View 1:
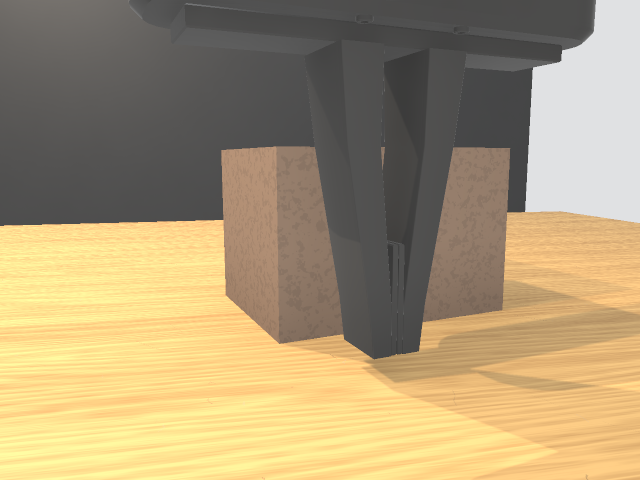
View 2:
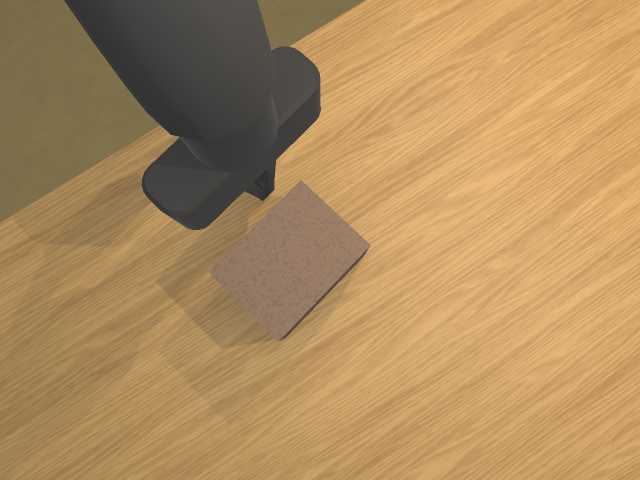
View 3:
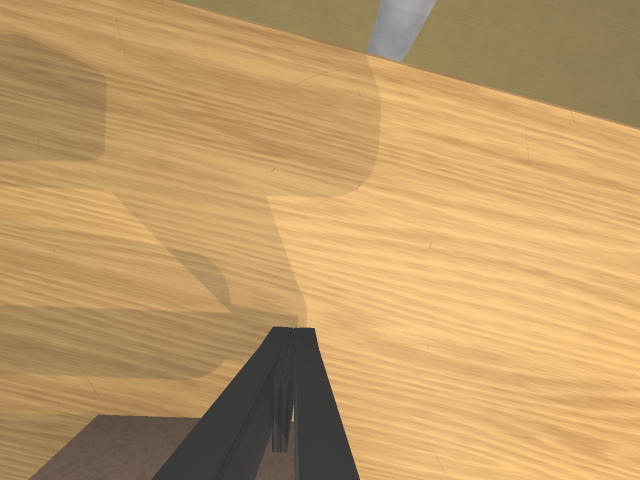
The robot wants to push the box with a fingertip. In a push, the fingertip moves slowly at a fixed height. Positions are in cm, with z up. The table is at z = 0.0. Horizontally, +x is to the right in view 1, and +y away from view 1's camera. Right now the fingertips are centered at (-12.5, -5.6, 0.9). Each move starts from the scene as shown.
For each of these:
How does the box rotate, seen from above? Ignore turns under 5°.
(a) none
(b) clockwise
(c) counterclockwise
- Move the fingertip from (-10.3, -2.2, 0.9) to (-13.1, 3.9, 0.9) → a
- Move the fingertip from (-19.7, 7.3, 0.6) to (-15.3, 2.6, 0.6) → c
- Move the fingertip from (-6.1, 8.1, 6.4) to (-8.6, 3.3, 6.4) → b
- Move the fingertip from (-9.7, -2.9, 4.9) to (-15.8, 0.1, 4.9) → b
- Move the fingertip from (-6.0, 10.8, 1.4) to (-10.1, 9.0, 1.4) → c
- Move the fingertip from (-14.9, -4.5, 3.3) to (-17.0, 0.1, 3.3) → b
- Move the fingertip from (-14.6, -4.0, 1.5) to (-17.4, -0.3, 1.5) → b
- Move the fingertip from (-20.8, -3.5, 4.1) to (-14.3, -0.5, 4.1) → c
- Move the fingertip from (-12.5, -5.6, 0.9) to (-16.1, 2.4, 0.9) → b
